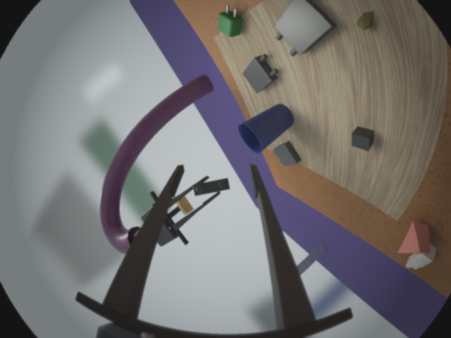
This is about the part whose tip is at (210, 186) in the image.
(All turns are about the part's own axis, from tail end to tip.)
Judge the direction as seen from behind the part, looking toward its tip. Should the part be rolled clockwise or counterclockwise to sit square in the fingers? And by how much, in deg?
Clockwise, 24 degrees
